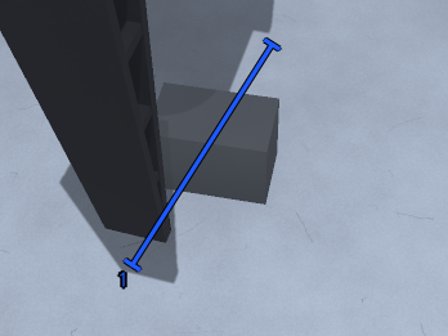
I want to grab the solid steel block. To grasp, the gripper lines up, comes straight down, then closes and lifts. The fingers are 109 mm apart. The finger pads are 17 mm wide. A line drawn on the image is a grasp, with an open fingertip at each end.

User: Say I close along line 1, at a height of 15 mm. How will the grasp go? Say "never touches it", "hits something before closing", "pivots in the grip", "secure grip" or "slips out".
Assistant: secure grip
